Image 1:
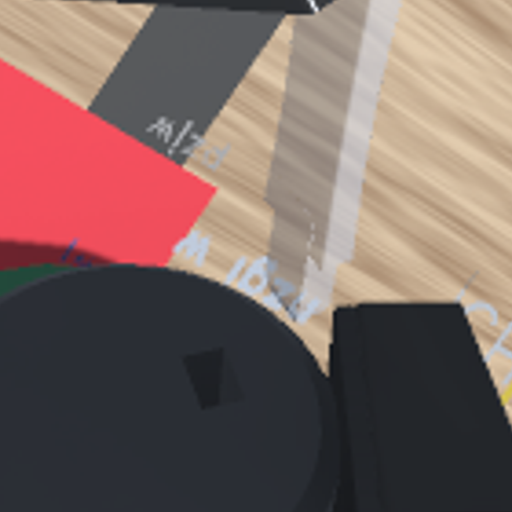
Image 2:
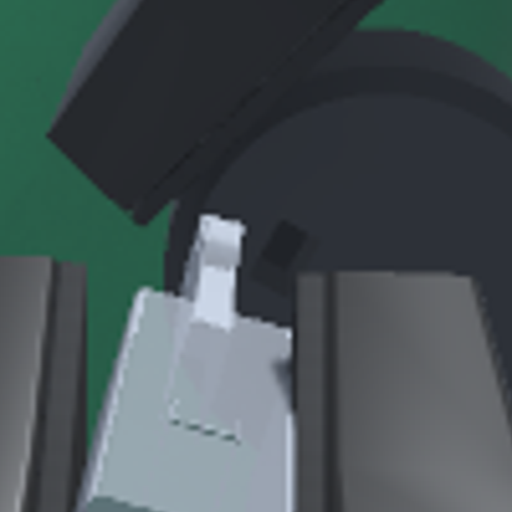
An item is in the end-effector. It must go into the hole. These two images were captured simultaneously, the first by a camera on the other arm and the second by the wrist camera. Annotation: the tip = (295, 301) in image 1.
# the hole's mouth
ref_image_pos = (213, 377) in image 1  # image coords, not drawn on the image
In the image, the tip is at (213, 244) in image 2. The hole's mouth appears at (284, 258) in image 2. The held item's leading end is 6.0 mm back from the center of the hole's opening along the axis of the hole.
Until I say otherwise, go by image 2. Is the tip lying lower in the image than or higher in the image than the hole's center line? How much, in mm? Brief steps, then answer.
Tip at (213, 244), hole at (284, 258)
Gap along the axis ≈ 6.0 mm
Pushed straight in, it lands at (215, 221)
Its miss has a component of 36.2 px up in the image
Scale that way ≈ 15.81 px/mm
Offset = 36.2 / 15.81 = 2.3 mm
Final answer: higher, 2.3 mm

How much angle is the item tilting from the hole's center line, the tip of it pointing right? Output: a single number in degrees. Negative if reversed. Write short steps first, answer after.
Tip at (213, 244)
30 mm back along its center line: (193, 388)
If it were straight, that would be at (203, 391)
The difference has a component of 9.7 px left
At about 20.59 px/mm, that's 9.7 / 20.59 = 0.5 mm
Its tail end leans asin(0.5 / 30) = 1° that way, so its tip points right
Final answer: 1

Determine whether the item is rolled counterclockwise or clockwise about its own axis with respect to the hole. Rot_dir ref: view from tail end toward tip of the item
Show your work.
Across its tip, its midline runs from (199, 240) to (227, 248)
Matched to the hole, that would run from (201, 238) to (225, 251)
So it's rolled about 12° counterclockwise
Final answer: counterclockwise
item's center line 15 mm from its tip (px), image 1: (324, 129)
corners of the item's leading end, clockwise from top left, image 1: (271, 291), (295, 281), (318, 312), (295, 322)
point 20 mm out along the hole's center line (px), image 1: (234, 161)
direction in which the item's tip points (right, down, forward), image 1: [-0.03, 0.60, 0.80]
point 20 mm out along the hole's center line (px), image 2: (287, 347)
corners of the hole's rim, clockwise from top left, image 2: (281, 218), (321, 240), (287, 298), (247, 277)
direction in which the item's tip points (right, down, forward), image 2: [0.09, -0.29, 0.95]
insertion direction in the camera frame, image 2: [0.07, -0.30, 0.95]
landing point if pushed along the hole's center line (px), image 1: (286, 361)

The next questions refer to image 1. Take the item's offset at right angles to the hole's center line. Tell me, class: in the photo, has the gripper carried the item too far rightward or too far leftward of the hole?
It has carried it too far rightward.

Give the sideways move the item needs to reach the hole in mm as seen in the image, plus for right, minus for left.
-4.4 mm
